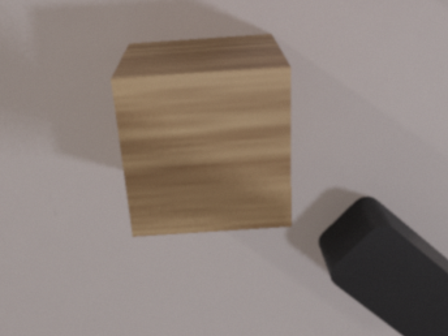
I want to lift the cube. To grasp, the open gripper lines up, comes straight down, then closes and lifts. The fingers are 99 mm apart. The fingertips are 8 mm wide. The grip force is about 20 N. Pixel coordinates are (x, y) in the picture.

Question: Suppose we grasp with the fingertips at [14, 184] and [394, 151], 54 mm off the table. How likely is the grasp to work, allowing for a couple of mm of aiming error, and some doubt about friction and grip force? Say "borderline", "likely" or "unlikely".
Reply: unlikely
